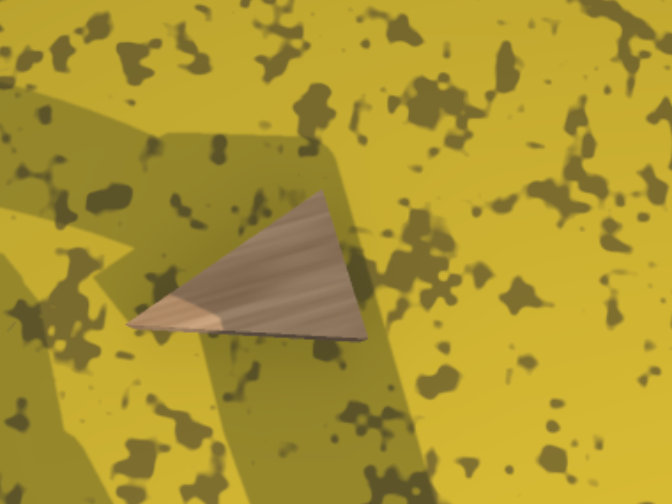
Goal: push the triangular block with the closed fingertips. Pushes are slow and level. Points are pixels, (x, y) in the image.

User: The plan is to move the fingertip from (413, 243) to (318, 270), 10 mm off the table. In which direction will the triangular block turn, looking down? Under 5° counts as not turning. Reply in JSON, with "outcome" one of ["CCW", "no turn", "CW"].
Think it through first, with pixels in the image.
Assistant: In the image, it goes mostly left.
The center of mass is at (271, 286).
The push's line passes through the center of mass.
Pushing left, through the center of mass, slides it with almost no turn.
Answer: {"outcome": "no turn"}
